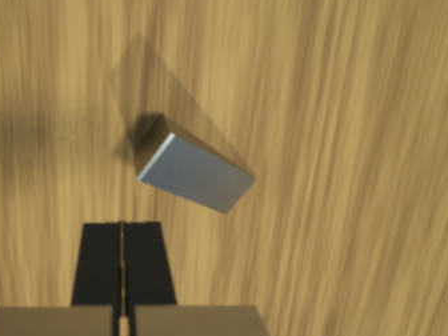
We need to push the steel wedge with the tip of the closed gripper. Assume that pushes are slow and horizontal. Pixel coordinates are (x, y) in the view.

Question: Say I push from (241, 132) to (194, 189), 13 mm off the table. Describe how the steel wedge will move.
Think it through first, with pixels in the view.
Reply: In the view, it goes mostly down.
The center of mass is at (184, 163).
The push's line passes right of the center of mass.
Pushing down, right of the center of mass, turns it clockwise.
Answer: It slides, and turns clockwise by about 50° (seen from above).
